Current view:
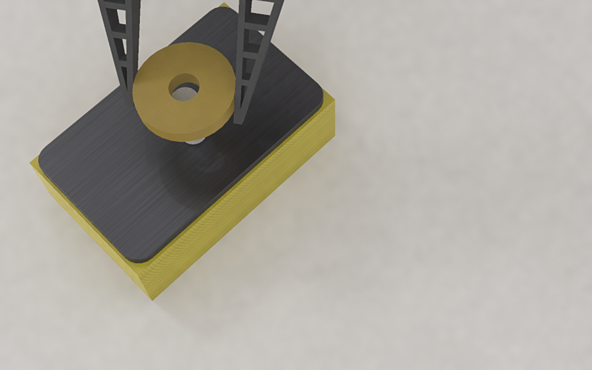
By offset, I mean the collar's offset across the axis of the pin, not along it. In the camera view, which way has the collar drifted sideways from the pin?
To the right
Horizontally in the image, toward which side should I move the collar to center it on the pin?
The left.
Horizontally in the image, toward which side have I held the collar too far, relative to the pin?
The right.
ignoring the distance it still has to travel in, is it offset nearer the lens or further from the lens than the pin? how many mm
nearer the lens, 1 mm
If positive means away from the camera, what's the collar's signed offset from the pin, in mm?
-1 mm
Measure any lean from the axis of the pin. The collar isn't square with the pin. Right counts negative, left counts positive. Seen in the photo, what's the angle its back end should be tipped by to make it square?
-2.3°
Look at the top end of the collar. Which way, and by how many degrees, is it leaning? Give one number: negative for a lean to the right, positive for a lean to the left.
+2.3°
